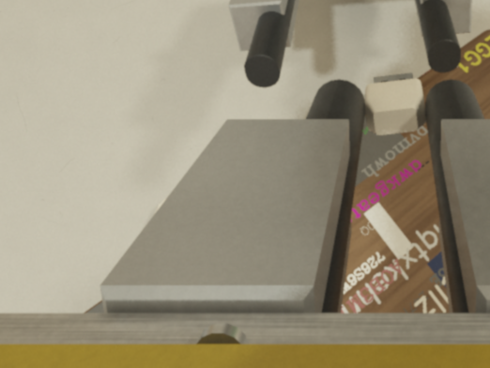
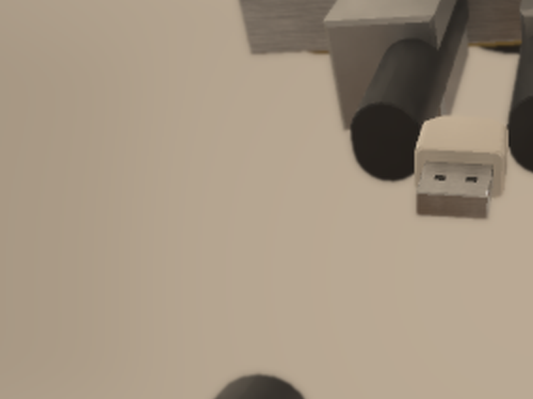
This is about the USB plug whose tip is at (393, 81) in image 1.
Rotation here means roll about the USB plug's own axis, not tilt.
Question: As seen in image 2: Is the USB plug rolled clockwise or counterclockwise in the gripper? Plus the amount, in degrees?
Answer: clockwise, 7°

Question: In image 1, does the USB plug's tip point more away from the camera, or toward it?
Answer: away

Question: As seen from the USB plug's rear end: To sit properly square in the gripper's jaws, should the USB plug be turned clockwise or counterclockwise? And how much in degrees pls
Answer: clockwise, 7°

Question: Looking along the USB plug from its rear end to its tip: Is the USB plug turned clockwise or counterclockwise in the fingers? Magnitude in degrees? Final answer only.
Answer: counterclockwise, 7°
